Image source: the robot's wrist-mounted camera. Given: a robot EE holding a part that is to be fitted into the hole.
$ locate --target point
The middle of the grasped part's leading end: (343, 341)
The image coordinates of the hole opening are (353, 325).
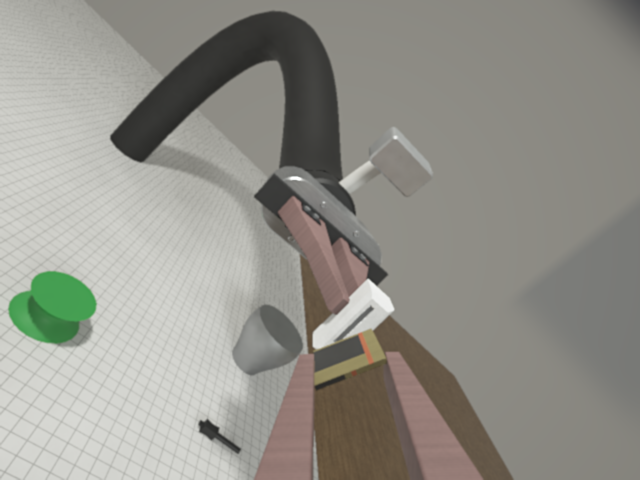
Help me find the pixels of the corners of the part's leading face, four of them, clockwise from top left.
(313, 350), (371, 327), (373, 332), (315, 355)

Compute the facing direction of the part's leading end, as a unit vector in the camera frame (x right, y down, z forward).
[-0.03, -0.08, 1.00]

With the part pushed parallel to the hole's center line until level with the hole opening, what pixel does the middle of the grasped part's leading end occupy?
(339, 313)

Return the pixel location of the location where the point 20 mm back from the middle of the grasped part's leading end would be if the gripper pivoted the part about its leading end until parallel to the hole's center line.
(346, 370)

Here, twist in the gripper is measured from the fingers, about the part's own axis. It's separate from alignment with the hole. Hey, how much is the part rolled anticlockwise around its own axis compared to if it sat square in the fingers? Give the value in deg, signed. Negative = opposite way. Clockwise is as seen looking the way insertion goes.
+20

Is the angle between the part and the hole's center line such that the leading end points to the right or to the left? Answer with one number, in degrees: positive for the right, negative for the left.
-2

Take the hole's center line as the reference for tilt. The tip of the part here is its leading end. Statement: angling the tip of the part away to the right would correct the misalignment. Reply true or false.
true

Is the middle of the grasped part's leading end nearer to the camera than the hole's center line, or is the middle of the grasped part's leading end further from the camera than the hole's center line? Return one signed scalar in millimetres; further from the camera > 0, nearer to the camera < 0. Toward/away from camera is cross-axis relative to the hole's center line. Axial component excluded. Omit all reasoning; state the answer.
-7

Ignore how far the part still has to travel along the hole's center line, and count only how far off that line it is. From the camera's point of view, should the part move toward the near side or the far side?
Toward the far side.

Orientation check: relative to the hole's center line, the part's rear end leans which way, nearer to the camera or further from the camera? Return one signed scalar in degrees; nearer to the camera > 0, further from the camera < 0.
+11

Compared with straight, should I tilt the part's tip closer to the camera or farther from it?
Closer to the camera.

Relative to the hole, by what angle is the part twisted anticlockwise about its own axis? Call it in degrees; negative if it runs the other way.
-26

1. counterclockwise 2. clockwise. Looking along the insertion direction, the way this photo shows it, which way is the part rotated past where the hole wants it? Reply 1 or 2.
2
